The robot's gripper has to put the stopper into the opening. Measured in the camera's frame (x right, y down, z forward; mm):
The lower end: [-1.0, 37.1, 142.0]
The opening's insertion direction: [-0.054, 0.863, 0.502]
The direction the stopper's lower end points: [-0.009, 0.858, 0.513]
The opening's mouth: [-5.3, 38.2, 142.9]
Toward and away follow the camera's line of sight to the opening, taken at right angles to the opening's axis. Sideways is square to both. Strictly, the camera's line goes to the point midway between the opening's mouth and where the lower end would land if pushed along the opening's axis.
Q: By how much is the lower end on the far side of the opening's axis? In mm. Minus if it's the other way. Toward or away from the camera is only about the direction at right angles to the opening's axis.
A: 0
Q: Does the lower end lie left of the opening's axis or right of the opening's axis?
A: right
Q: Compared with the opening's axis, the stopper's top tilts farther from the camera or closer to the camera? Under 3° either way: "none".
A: none
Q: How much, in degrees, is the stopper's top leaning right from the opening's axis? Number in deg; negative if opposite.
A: -3
